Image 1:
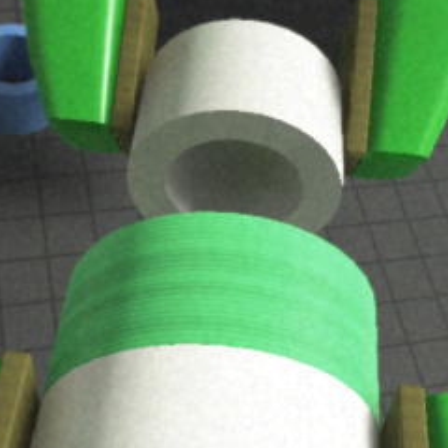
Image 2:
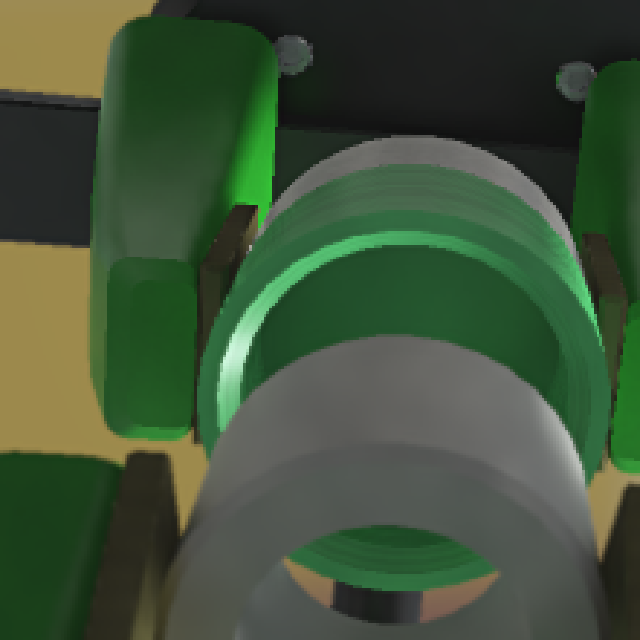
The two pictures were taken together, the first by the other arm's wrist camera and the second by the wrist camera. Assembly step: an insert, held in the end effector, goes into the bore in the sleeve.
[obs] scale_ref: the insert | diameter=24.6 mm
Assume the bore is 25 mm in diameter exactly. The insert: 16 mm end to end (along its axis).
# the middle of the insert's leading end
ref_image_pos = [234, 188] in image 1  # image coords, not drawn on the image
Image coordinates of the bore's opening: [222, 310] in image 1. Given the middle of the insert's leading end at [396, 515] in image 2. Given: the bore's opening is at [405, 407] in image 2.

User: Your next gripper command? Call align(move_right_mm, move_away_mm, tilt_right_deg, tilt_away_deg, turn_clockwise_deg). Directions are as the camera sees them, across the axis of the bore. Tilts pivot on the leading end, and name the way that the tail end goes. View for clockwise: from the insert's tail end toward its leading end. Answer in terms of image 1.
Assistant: align(0.0, 0.0, 0, 0, 0)
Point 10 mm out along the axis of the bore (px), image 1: [230, 234]
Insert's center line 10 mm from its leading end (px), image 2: [388, 599]
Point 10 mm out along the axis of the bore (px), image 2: [400, 467]
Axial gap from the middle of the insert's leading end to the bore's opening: 16.8 mm
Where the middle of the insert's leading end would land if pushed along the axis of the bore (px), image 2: [405, 407]
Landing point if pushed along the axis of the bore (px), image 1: [222, 310]
